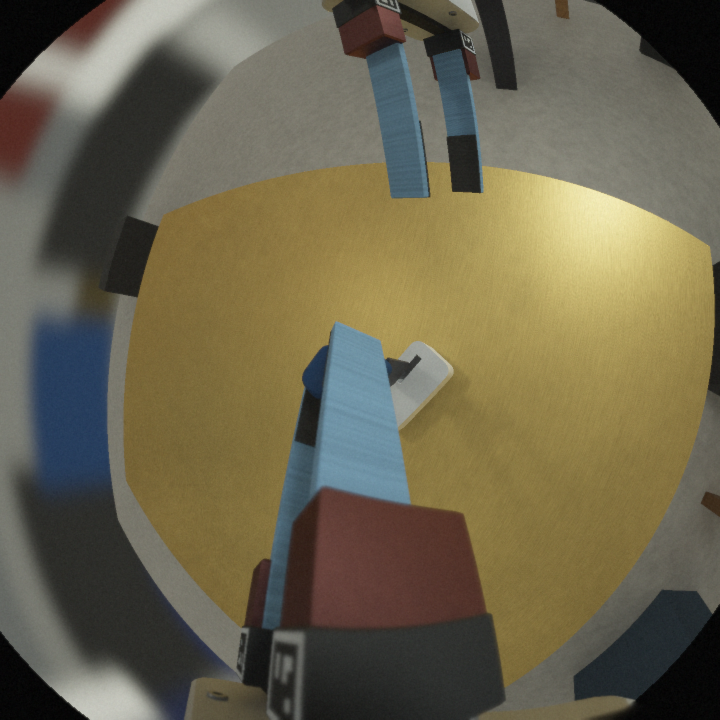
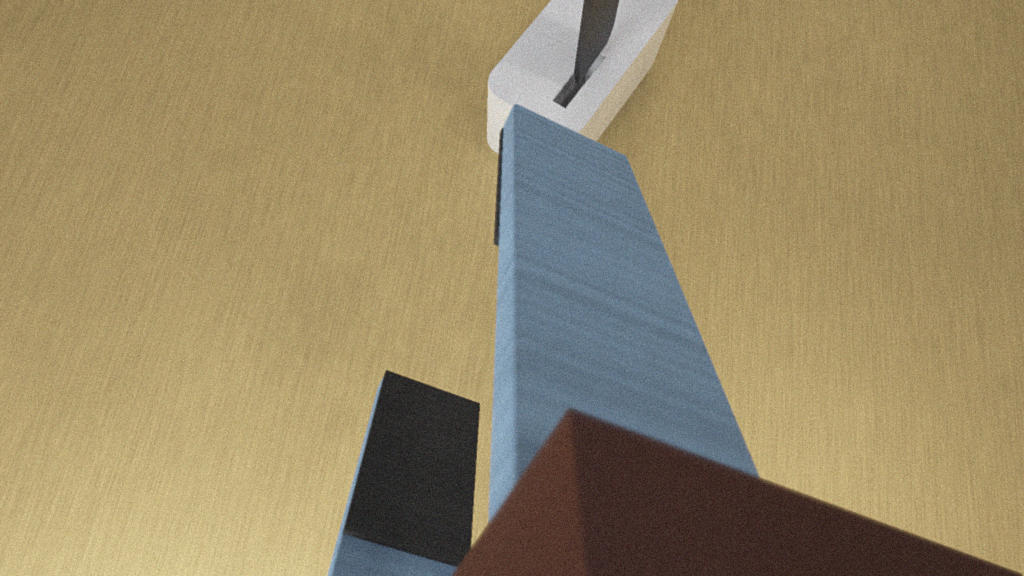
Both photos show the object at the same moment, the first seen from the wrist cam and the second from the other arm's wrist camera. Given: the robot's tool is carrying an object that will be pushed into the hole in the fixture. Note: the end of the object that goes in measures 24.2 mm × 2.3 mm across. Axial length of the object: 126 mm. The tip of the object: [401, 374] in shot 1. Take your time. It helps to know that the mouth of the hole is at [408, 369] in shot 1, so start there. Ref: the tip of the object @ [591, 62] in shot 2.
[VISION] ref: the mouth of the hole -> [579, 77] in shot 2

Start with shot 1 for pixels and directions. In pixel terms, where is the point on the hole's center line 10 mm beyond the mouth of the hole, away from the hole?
[404, 368]

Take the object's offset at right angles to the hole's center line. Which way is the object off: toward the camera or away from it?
Away from the camera, 4.7 mm.

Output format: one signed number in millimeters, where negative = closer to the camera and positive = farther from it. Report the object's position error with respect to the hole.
4.7

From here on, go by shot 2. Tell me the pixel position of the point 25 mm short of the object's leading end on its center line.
[600, 14]

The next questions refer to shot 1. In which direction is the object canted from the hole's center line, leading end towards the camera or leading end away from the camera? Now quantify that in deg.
Away, 3 deg

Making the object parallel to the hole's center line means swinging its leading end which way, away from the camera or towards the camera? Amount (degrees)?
Towards, 3 deg

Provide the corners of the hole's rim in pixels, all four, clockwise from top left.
[416, 354], [421, 359], [399, 383], [395, 379]

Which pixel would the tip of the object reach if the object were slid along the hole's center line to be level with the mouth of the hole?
[402, 374]

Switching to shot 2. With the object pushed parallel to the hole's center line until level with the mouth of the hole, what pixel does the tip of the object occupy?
[590, 66]

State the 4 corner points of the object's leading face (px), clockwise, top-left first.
[604, 41], [607, 43], [578, 84], [575, 83]

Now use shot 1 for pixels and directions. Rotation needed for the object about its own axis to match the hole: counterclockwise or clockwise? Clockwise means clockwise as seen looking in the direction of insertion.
Clockwise

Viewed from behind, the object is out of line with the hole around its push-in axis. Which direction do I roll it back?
Clockwise

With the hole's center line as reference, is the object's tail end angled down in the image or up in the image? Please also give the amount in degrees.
0 deg

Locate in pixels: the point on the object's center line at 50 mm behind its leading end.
[382, 373]

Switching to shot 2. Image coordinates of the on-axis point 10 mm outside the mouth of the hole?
[583, 59]

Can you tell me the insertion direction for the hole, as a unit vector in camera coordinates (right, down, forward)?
[-0.05, 0.31, 0.95]

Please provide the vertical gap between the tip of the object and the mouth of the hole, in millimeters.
2.0 mm

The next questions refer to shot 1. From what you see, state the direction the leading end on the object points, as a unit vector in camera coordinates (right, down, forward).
[0.42, 0.04, 0.91]

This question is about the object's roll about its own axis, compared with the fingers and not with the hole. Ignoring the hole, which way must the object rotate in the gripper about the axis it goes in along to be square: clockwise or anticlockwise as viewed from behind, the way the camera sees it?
anticlockwise

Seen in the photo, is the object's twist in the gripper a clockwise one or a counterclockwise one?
It's a clockwise twist.

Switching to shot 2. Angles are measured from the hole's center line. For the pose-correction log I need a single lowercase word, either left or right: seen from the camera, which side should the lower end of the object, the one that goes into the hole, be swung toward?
left

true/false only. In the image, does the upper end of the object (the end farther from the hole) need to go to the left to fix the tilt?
false
